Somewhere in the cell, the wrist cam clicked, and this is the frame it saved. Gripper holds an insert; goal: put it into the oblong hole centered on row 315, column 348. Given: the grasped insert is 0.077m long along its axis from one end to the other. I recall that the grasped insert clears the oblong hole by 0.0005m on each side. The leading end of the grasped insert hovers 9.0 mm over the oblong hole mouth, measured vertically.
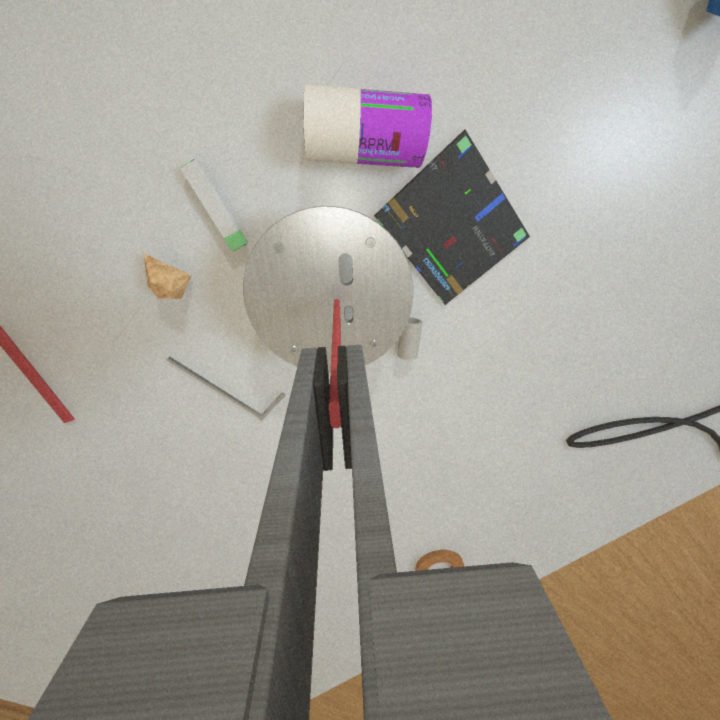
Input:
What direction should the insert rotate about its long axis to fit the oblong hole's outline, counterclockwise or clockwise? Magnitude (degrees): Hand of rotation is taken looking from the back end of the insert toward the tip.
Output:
0 deg

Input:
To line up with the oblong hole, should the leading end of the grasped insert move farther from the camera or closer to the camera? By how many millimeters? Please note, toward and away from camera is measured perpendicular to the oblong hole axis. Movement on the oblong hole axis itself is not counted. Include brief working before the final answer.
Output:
Tip at (337, 306), oblong hole at (348, 315)
Gap along the axis ≈ 9.0 mm
Pushed straight in, it lands at (337, 300)
Its miss has a component of 14.5 px closer to the camera
Scale that way ≈ 2.17 px/mm
Offset = 14.5 / 2.17 = 6.7 mm
So: farther, 6.7 mm

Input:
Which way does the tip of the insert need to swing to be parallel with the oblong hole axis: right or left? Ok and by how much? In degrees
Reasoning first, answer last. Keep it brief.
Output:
Tip at (337, 306)
50 mm back along its center line: (336, 359)
If it were straight, that would be at (336, 359)
The difference has a component of 0.0 px right
At about 3.53 px/mm, that's 0.0 / 3.53 = 0.0 mm
Its back end leans asin(0.0 / 50) = 0° that way
So: 0 deg
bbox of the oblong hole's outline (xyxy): [344, 306, 353, 323]
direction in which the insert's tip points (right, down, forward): [-0.06, -0.44, 0.90]
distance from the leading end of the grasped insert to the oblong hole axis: 8.3 mm
